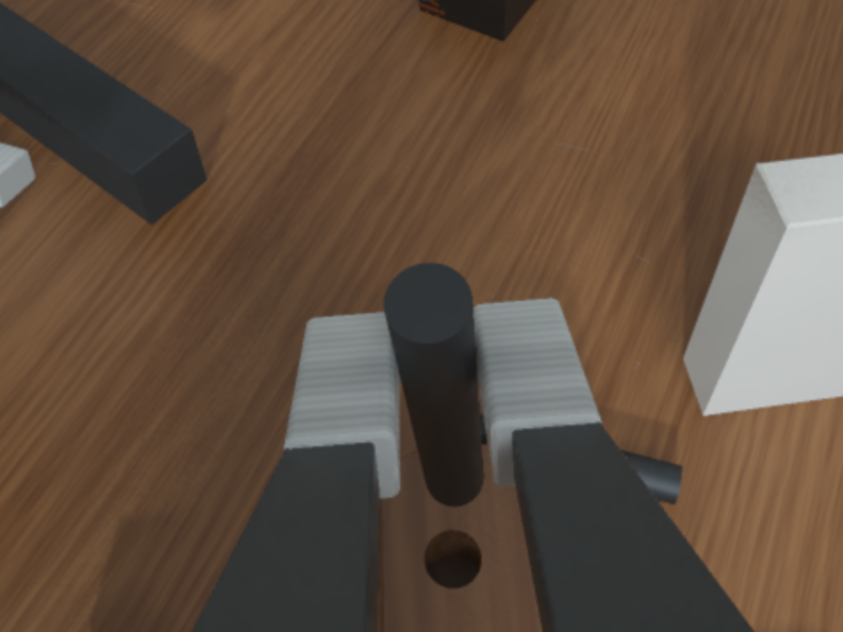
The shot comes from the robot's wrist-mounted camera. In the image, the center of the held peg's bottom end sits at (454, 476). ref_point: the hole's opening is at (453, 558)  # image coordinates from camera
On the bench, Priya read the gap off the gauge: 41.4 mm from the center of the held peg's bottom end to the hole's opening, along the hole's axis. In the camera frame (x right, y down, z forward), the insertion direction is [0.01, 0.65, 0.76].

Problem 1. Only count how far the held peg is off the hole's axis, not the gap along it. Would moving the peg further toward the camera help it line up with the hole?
No
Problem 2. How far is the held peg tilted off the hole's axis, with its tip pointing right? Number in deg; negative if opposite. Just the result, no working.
3
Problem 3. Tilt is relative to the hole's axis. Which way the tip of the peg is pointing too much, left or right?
It points too much to the right.
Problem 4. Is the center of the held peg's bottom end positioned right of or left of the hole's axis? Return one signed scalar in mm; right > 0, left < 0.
0.1
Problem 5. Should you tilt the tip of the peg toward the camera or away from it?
toward
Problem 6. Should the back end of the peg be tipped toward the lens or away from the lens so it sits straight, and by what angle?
Away from the lens, 7°
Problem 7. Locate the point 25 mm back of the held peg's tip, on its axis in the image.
(446, 423)
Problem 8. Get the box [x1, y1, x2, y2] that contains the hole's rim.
[424, 529, 481, 588]
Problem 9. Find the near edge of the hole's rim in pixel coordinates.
(452, 588)
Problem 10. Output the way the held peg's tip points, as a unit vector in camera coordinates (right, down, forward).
[0.06, 0.56, 0.83]
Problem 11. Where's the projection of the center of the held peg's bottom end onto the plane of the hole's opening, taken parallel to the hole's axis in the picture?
(453, 563)
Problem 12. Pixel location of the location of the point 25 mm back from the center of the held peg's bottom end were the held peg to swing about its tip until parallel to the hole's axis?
(455, 404)
